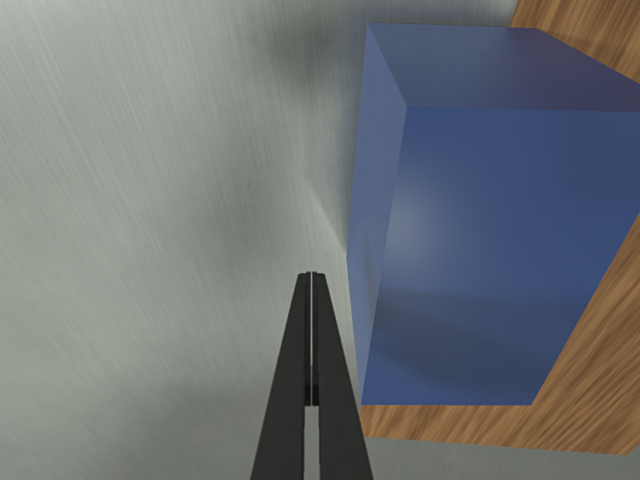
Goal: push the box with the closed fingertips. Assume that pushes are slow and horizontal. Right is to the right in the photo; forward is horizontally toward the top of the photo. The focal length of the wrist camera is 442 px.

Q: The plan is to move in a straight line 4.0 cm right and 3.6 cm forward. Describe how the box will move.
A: It slides, and turns clockwise by about 20° (seen from above).

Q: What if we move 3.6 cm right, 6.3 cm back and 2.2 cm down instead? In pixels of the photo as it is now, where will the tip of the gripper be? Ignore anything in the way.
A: (397, 356)

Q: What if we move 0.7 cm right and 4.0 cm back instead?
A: (333, 366)

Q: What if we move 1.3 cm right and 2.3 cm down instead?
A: (349, 236)

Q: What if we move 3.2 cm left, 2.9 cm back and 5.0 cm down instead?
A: (236, 254)
